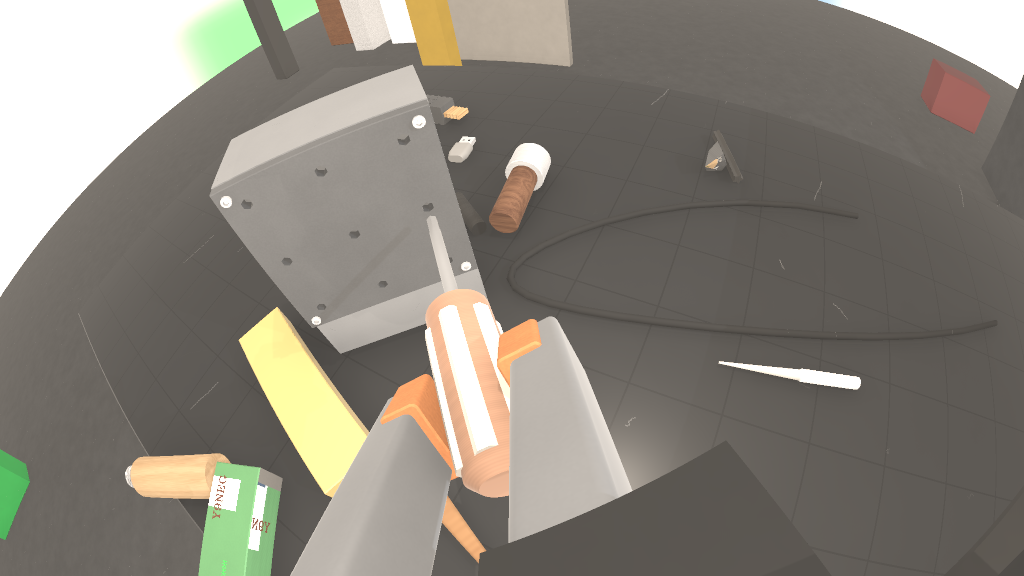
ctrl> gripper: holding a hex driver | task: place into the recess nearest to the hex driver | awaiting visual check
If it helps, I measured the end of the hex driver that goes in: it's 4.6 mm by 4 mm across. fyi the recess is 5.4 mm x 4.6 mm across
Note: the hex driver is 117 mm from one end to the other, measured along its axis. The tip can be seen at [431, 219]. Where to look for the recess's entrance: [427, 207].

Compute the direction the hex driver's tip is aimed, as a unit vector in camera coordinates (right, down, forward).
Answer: [-0.28, -0.62, 0.73]
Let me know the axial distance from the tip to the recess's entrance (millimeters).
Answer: 8.8 mm
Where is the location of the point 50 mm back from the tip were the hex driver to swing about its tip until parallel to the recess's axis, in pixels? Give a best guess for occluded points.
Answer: [459, 309]
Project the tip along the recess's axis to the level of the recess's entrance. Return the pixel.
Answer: [428, 207]
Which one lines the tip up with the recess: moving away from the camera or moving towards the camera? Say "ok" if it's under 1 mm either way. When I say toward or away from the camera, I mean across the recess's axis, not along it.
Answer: ok
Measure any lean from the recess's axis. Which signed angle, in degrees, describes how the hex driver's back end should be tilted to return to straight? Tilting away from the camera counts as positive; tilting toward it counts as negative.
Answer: +8.8°
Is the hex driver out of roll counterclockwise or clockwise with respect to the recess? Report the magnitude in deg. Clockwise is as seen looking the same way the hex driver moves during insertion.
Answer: Can't tell exactly from this view: somewhere between 15.0° clockwise and 14.0° counterclockwise. I'd look again from closer, or from another side.
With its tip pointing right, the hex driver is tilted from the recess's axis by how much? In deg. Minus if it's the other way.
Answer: 1.0
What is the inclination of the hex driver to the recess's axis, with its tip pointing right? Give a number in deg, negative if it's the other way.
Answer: 1.0
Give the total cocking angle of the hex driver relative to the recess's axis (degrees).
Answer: 8.9°
